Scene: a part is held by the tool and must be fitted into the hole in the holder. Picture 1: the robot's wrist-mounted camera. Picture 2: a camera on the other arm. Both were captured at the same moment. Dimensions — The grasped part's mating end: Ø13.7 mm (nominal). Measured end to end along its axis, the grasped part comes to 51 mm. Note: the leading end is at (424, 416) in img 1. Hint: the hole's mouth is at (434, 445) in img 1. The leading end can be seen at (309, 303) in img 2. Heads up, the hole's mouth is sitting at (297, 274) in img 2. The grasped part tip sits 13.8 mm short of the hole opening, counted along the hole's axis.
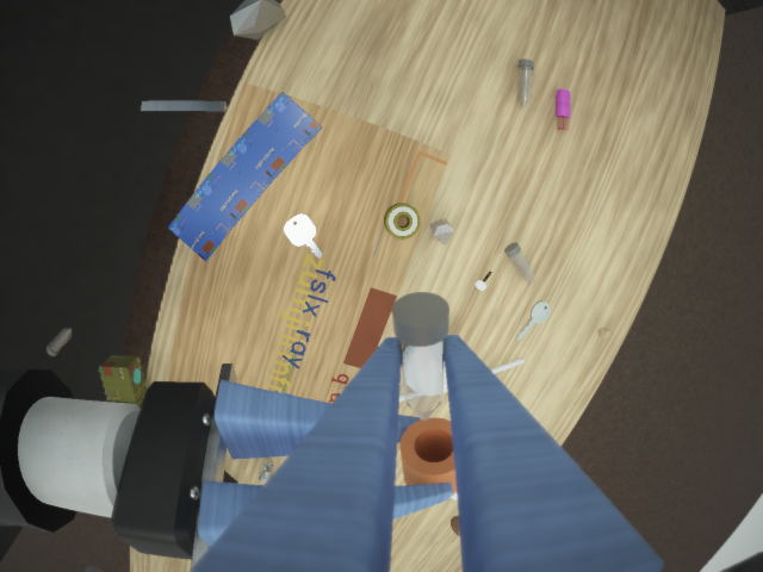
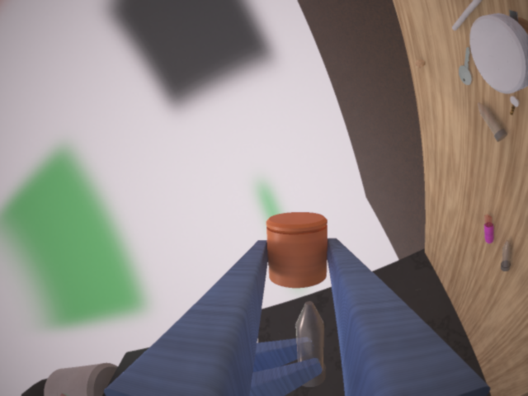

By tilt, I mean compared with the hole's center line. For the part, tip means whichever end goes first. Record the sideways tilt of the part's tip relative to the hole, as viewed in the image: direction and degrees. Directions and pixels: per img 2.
Left, 2°
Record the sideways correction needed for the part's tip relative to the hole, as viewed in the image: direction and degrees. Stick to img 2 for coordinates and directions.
Right, 2°
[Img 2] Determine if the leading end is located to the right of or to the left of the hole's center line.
Right
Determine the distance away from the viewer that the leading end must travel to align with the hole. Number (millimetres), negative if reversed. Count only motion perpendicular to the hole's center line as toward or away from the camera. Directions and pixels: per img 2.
2.5
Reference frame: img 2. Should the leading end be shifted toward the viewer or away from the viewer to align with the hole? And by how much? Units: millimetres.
Away, 2.5 mm
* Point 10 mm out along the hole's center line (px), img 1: (434, 432)
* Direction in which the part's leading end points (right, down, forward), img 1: [0.09, 0.82, 0.57]
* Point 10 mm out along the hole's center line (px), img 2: (298, 293)
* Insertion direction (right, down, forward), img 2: [-0.05, -0.99, -0.16]
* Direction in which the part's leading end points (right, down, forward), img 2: [-0.09, -0.98, -0.16]
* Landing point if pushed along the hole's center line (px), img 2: (309, 277)
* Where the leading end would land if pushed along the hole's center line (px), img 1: (424, 435)
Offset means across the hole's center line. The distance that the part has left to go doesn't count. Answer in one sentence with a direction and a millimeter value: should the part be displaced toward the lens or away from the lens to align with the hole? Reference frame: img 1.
It should be displaced 4.5 mm toward the lens.
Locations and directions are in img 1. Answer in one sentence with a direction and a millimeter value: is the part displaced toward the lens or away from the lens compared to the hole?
It is displaced 4.5 mm away from the lens.
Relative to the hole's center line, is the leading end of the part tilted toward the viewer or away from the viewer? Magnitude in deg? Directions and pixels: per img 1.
Toward, 2°
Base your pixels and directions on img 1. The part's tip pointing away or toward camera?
toward
